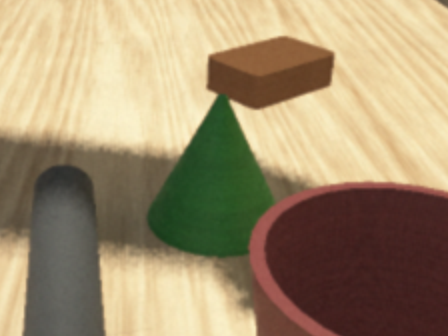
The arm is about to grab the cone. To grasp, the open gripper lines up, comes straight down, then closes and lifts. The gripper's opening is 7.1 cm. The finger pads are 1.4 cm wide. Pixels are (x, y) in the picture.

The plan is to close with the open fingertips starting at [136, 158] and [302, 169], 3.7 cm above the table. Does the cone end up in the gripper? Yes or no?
No
